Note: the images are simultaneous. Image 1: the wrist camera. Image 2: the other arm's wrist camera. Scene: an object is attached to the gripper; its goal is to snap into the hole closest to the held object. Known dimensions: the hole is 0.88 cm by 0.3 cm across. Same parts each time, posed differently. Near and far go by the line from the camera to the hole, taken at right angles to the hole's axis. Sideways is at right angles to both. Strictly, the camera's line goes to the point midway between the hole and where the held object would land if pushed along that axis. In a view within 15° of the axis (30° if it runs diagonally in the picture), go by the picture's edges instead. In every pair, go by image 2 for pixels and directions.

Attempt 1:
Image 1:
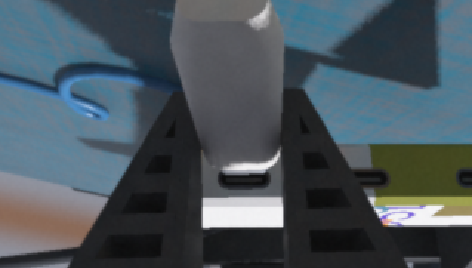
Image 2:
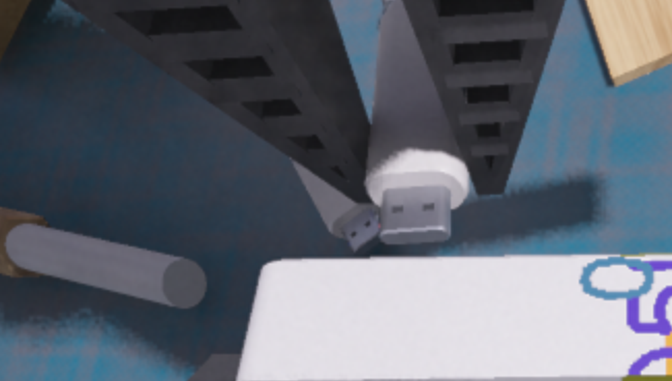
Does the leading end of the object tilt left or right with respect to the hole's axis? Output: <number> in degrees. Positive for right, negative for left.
3

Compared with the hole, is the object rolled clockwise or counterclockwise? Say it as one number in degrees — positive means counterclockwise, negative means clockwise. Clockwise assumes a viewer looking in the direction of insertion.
0

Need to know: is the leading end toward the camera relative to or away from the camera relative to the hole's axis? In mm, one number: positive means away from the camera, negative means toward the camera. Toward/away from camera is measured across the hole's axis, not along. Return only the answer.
0.0
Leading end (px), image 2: (414, 237)

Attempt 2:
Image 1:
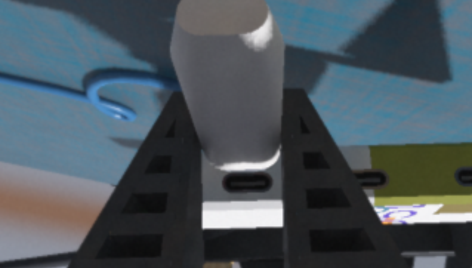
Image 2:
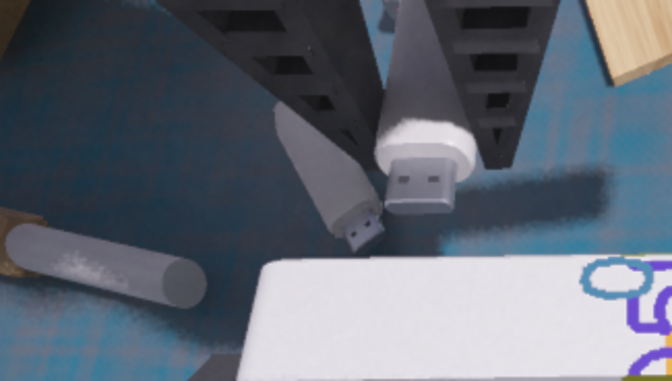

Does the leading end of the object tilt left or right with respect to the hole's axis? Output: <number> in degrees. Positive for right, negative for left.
0

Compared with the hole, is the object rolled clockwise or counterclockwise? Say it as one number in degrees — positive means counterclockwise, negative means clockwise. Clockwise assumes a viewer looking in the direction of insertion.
0

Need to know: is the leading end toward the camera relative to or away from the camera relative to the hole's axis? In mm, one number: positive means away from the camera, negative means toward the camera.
0.0
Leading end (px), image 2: (418, 208)

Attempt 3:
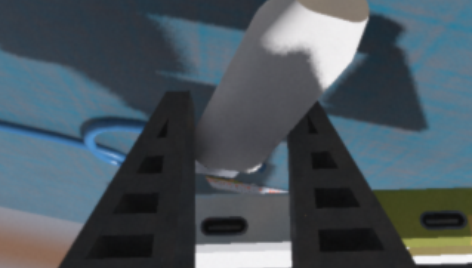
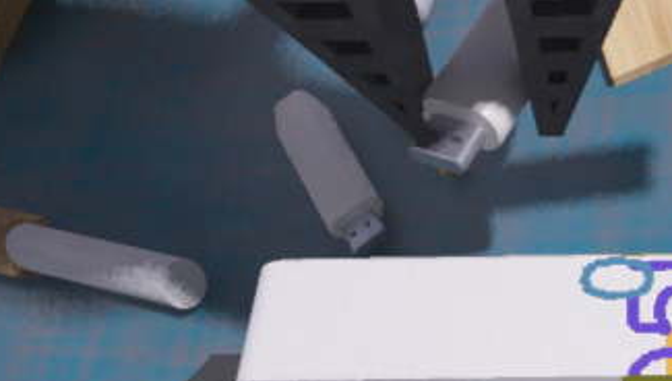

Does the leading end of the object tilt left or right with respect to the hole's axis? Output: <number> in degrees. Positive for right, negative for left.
-21

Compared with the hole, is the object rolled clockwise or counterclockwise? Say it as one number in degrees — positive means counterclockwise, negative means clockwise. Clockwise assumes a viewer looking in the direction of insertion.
0

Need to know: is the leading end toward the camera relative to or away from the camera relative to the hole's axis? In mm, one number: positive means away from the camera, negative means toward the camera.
3.1
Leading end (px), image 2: (435, 161)

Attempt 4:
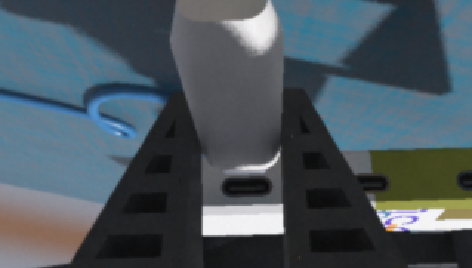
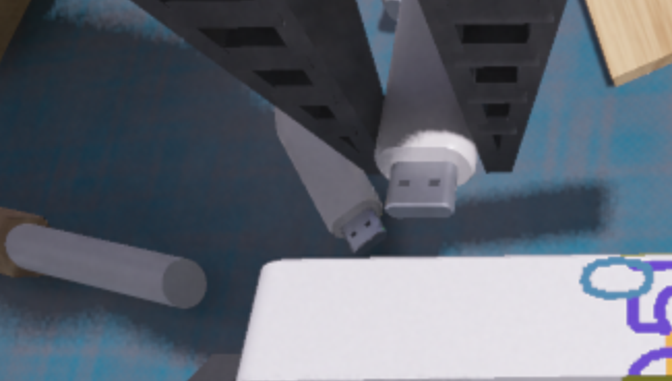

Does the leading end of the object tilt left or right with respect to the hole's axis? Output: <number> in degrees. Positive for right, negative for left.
0

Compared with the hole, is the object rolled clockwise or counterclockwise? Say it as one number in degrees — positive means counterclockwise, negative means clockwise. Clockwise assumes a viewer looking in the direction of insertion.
0

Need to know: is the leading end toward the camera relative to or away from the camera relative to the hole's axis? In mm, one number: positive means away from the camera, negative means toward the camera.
0.0
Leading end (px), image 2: (419, 211)

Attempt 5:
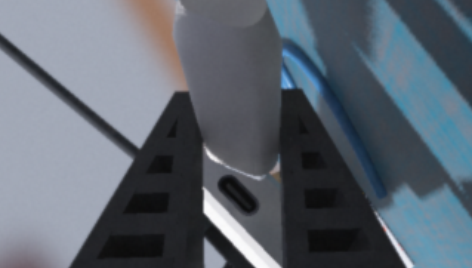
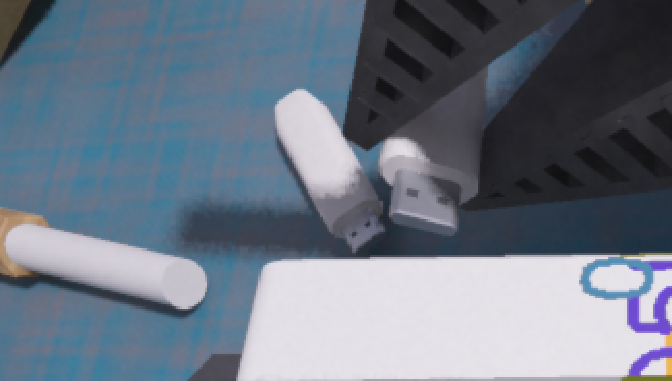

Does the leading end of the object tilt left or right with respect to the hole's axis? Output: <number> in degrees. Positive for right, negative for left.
0

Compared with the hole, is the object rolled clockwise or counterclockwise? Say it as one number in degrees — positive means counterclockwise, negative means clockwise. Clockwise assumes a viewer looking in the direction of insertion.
23

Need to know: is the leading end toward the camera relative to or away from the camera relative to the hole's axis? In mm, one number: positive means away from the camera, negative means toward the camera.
2.2
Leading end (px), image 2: (423, 224)

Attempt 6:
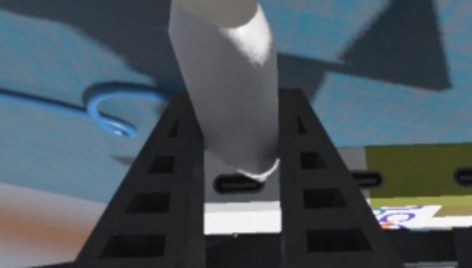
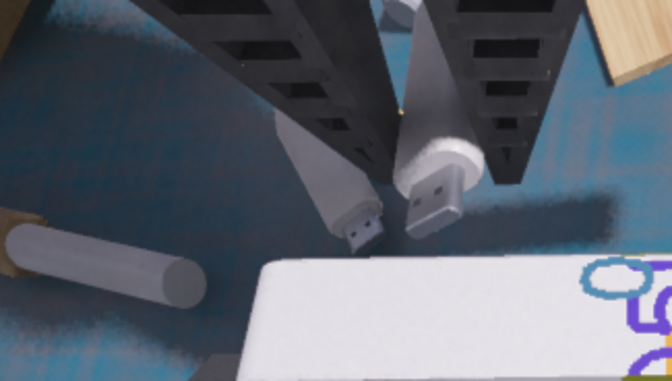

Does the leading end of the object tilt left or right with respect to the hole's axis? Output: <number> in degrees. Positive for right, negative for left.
1

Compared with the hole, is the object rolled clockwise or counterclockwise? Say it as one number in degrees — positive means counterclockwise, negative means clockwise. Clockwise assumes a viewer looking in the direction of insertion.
-31
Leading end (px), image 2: (433, 224)
